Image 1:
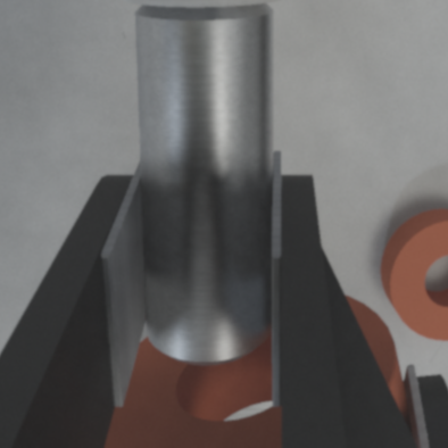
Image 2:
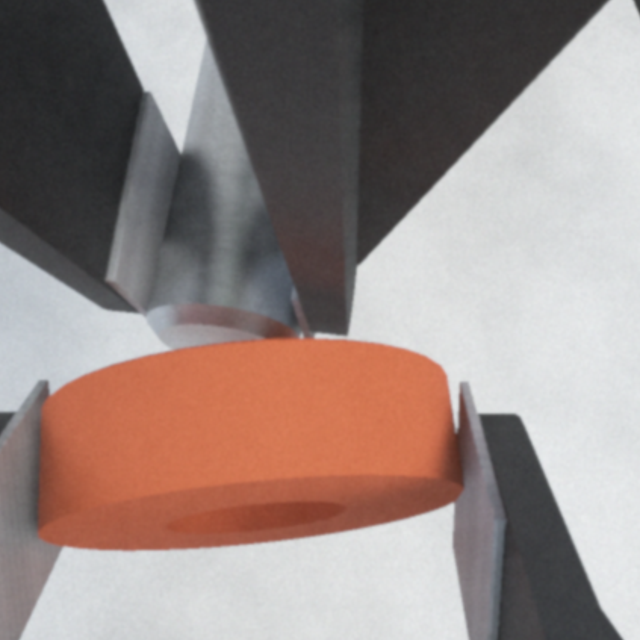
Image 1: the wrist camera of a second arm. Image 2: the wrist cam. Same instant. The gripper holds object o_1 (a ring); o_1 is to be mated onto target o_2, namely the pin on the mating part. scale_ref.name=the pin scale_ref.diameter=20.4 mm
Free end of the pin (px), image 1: [210, 333]
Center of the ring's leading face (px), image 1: [241, 371]
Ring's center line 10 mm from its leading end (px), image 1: [255, 424]
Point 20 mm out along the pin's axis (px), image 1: [212, 443]
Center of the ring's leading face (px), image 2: [250, 402]
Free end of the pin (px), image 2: [220, 346]
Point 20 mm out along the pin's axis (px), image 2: [193, 503]
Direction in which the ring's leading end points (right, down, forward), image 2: [-0.11, -0.90, 0.42]
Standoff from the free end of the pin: 7 mm
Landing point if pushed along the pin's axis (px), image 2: [258, 350]
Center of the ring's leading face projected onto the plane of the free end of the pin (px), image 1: [241, 332]
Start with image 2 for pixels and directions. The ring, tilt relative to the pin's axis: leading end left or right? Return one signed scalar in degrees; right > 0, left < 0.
-12.5
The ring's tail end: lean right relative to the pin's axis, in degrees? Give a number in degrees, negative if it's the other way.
12.5
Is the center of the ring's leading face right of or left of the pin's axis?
Right
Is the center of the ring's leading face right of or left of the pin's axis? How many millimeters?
5 mm right
